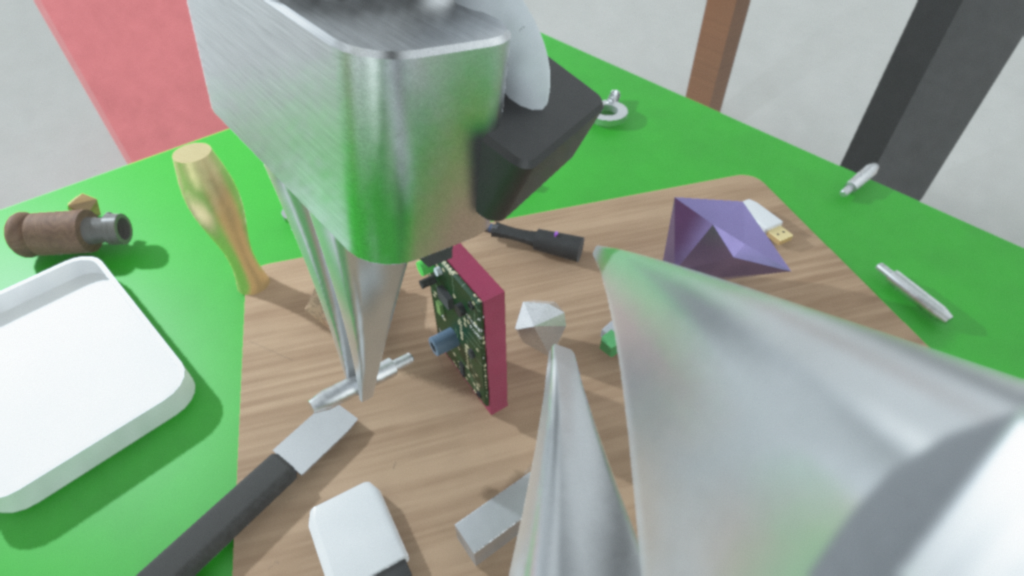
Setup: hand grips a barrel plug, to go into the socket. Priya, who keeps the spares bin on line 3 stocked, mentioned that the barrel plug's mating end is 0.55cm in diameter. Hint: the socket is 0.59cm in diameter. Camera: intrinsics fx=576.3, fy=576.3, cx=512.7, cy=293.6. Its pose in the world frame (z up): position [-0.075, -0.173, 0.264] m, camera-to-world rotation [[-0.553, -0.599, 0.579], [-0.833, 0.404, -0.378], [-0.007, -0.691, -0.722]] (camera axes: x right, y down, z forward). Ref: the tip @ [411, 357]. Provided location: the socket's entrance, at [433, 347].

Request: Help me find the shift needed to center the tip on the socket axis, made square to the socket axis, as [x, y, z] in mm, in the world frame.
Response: [-0.2, 0.0, -0.1]
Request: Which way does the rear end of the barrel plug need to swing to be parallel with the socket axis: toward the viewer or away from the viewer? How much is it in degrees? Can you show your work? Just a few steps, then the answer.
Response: If it were straight, the barrel plug would be seen about 79° from end-on
It's seen about 69° from end-on
Its rear end leans 79 - 69 = 10° toward the viewer, so its tip points away from the viewer
Answer: Away, 10°
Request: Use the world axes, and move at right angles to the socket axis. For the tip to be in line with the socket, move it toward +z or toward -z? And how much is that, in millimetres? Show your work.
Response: Move toward the bottom of the picture ≈ 0.2 mm, along [-0.79, 0.00, -0.61]
Move away from the viewer ≈ 0.0 mm, along [0.61, 0.00, -0.79]
z: 0.2 × -0.61 + 0.0 × -0.79 = -0.1 mm
Answer: -z, 0.1 mm
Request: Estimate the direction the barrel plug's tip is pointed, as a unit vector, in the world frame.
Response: [0.12, -0.98, -0.15]
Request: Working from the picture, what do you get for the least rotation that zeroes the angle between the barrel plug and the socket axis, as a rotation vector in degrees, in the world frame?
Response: [-9, 0, -7]
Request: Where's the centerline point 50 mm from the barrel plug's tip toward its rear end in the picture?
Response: [315, 405]
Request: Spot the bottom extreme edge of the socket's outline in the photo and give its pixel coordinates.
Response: [435, 352]
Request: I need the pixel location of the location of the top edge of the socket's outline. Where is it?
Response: [430, 341]
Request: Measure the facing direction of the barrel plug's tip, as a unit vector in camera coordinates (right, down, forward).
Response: [0.76, -0.36, 0.55]
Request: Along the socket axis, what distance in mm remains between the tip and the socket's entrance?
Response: 11.8 mm
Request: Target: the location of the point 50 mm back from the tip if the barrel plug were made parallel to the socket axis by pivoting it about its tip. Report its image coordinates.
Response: [313, 406]
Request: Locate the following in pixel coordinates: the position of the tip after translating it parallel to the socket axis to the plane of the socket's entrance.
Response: [433, 346]
